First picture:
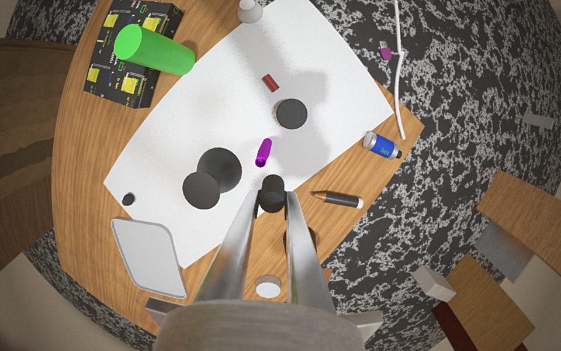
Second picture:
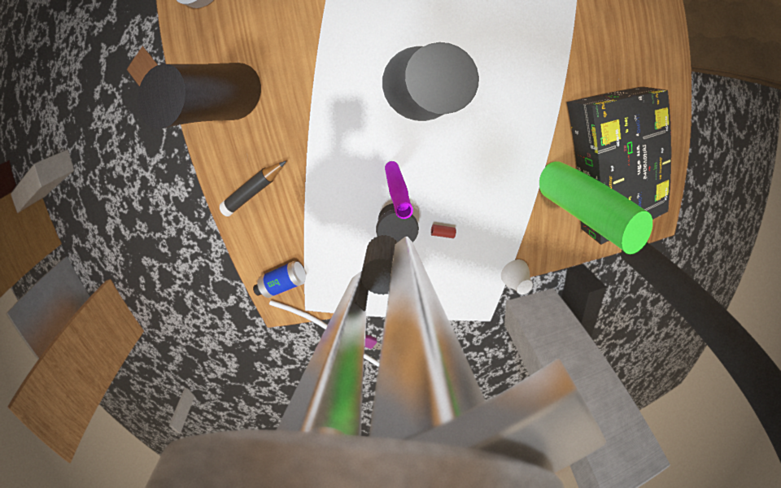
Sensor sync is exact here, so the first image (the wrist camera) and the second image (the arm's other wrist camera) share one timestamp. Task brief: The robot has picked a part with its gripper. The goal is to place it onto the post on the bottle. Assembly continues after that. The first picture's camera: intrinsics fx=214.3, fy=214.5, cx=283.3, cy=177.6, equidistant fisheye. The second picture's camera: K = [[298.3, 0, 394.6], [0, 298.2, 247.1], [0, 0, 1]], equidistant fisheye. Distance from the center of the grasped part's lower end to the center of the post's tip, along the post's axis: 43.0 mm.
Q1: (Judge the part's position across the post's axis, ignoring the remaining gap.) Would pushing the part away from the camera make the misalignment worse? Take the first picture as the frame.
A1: Yes
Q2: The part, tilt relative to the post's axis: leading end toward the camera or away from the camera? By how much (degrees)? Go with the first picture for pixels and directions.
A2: Toward, 7 degrees
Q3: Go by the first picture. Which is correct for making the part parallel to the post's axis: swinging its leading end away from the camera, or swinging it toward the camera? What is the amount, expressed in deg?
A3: Away, 7 degrees
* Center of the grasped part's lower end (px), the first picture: x=273, y=184
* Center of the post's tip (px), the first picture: x=260, y=162
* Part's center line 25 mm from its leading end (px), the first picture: x=271, y=200
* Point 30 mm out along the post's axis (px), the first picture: x=257, y=171
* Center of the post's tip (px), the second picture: x=404, y=210
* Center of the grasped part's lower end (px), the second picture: x=383, y=251
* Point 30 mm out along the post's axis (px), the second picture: x=409, y=231
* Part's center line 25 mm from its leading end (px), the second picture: x=381, y=274
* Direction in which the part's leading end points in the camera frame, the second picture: [0.00, -0.39, 0.92]
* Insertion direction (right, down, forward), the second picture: [-0.08, -0.48, 0.87]
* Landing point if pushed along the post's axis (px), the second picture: x=380, y=218
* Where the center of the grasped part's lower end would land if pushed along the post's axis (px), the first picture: x=274, y=168
